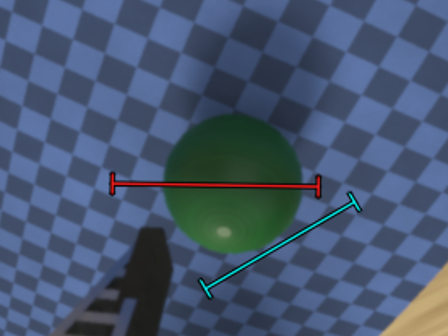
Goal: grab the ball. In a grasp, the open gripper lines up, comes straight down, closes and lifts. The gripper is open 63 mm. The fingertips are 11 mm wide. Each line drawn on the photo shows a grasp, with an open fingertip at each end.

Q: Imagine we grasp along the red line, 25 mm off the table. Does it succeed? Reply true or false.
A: true
